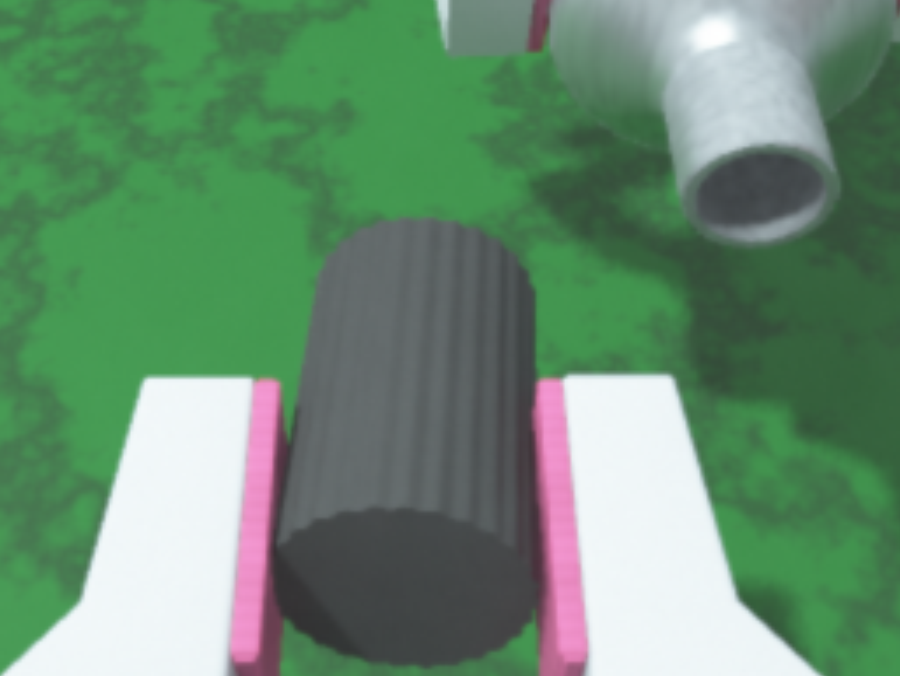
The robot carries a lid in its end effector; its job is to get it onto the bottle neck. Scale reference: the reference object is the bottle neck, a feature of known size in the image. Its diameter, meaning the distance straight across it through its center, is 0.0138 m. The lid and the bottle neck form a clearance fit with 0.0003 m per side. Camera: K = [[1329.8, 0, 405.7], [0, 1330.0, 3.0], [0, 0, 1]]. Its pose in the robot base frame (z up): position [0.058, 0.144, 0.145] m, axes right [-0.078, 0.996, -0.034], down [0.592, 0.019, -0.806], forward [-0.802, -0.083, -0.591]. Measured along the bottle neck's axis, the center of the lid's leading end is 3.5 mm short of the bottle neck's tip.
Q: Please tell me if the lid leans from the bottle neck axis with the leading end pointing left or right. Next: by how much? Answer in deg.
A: 1° right
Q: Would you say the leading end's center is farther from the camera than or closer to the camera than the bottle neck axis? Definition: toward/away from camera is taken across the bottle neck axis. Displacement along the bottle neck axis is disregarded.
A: farther
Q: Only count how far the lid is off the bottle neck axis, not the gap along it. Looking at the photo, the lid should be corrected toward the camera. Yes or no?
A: Yes
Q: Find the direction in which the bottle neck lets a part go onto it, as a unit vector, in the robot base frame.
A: [-1.00, -0.04, 0.05]
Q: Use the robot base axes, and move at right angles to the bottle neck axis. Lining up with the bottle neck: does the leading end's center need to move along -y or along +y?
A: +y
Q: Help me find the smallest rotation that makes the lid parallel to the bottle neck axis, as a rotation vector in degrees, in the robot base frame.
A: [0, 5, 2]
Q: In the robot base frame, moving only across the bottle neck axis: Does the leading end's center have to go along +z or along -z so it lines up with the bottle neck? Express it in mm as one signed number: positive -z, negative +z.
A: -10
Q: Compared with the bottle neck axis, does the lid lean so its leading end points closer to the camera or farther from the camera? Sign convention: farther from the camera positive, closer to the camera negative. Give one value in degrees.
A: 5
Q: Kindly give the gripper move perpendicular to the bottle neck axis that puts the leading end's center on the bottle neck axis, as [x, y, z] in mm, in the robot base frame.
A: [-0.8, 29.6, 9.6]
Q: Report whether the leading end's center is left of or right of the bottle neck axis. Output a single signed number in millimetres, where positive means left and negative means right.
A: 30
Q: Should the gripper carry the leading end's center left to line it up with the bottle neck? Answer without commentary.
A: no
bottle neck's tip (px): [760, 197]
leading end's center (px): [425, 297]
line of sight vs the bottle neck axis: 48°
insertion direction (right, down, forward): [0.03, -0.63, 0.78]
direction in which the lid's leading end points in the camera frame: [0.07, -0.56, 0.83]
